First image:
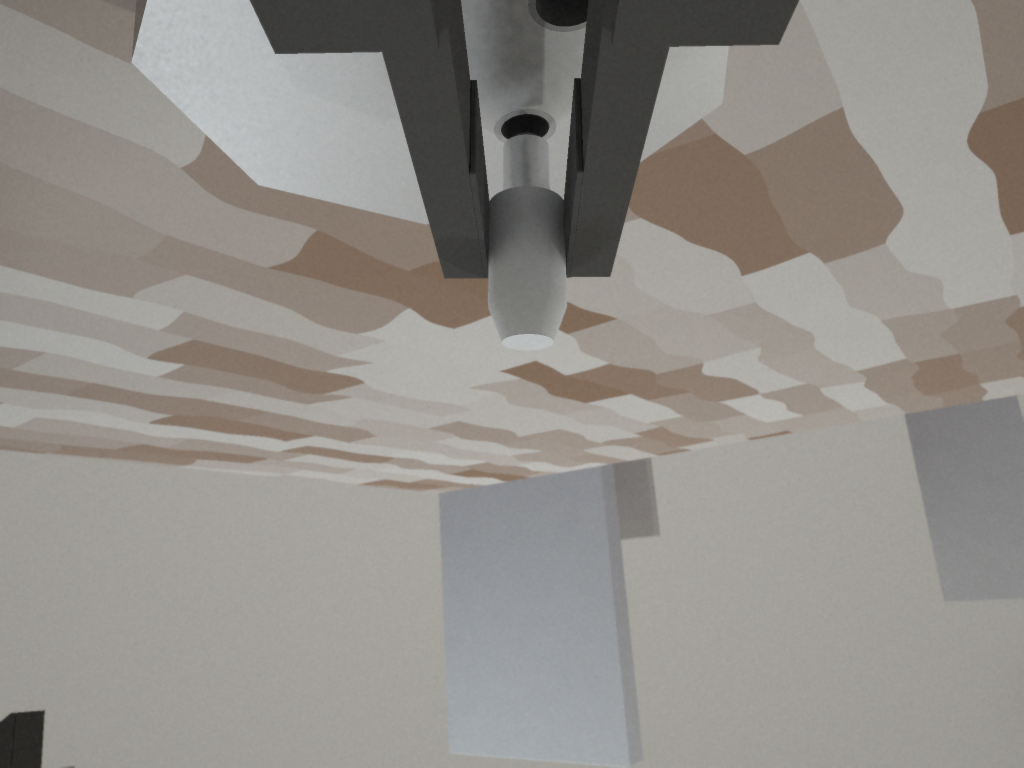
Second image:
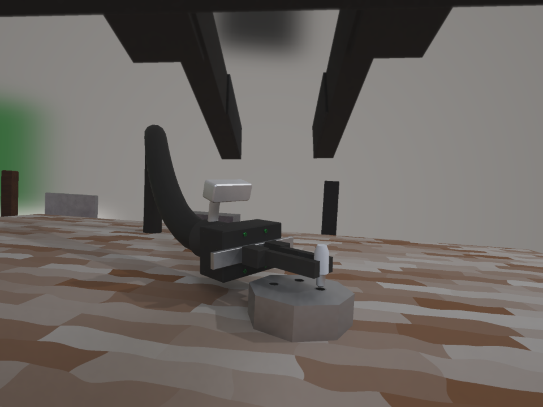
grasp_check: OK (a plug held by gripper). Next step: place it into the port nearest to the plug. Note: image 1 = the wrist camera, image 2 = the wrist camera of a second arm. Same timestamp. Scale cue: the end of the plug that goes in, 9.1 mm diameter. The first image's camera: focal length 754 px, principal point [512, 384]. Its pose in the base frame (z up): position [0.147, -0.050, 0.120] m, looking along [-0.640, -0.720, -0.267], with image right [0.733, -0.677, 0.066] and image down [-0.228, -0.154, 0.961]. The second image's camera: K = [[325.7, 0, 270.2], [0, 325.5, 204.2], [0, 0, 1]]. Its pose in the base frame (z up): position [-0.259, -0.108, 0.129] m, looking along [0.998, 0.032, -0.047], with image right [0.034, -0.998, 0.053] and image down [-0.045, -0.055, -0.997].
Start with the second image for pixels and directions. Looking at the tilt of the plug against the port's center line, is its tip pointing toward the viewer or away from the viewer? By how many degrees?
3 degrees away
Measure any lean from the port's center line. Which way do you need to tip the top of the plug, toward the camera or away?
away
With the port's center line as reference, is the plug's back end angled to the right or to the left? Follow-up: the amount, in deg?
2 degrees left
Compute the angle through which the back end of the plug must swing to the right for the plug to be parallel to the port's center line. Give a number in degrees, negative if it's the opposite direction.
2
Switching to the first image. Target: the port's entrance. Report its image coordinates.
[525, 128]
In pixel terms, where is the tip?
[526, 141]
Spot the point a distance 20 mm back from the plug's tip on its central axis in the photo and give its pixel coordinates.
[526, 233]
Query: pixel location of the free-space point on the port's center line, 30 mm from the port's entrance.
[536, 267]
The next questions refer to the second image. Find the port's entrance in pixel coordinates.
[320, 289]
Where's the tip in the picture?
[320, 286]
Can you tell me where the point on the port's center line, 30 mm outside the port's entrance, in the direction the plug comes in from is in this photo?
[322, 259]
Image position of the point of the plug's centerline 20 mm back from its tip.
[321, 266]
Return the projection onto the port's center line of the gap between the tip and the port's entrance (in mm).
3
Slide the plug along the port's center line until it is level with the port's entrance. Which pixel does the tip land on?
[320, 289]
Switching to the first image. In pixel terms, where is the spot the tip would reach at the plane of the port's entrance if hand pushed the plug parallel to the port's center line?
[525, 128]
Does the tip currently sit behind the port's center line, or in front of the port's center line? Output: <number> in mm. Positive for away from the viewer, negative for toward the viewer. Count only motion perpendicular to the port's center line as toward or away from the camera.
0
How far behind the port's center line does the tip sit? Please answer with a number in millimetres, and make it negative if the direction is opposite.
0
